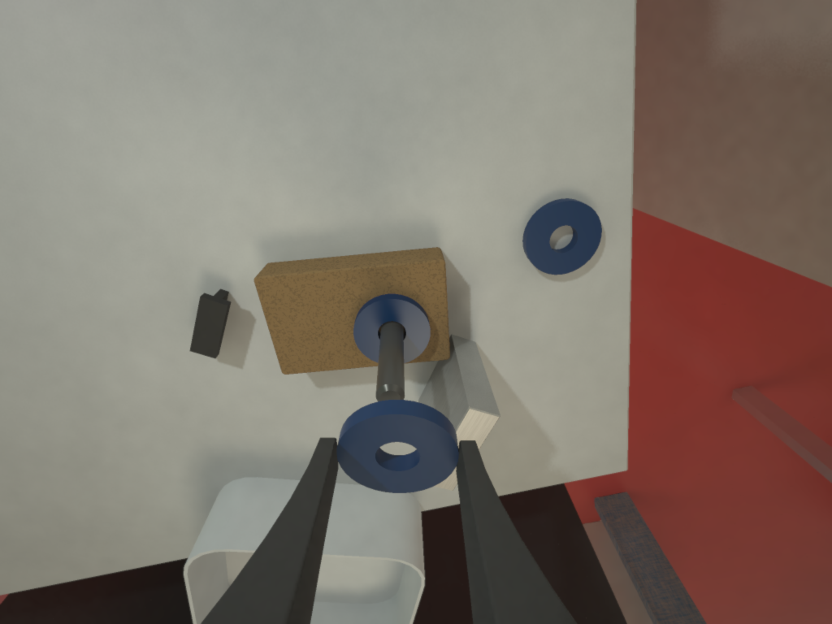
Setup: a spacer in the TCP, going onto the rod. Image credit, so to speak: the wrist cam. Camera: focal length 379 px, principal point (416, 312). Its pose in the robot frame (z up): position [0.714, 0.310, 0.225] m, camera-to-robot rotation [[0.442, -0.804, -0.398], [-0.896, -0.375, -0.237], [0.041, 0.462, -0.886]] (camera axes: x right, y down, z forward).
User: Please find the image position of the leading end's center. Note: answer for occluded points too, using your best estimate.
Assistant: (398, 441)
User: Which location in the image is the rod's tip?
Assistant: (390, 398)
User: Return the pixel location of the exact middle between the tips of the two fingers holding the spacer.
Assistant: (398, 452)
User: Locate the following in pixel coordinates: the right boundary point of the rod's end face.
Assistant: (400, 398)
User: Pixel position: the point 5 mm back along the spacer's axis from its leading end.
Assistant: (398, 452)
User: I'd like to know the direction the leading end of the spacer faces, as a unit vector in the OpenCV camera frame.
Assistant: [0.01, -0.53, 0.85]
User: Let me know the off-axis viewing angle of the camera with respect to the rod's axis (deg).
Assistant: 40°
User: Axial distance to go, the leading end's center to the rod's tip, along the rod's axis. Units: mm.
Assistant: 27 mm
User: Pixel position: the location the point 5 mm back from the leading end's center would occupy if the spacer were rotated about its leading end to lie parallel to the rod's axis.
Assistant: (398, 451)
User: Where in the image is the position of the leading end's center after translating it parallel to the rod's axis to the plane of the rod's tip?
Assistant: (398, 394)
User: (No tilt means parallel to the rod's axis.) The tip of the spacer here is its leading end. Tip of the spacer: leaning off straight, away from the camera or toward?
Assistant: Toward
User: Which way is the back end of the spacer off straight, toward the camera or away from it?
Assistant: Away from the camera, by 5°.
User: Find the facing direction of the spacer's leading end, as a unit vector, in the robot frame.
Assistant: [0.09, -0.01, -1.00]
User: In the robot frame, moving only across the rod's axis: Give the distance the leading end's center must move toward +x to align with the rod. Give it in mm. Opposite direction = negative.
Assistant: -3
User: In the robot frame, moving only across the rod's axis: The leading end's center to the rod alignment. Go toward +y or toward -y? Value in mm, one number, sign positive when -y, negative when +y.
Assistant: -2
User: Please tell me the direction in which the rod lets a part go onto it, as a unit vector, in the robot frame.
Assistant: [0.00, 0.00, -1.00]
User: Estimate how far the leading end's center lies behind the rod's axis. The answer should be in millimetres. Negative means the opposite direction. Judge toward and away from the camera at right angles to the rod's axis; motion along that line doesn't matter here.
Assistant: -2
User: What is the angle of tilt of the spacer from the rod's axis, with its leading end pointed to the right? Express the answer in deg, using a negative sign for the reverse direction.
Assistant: +3
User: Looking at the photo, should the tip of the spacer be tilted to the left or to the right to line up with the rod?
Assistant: To the left.
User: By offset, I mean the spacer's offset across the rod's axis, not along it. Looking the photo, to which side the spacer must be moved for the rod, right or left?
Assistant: Left
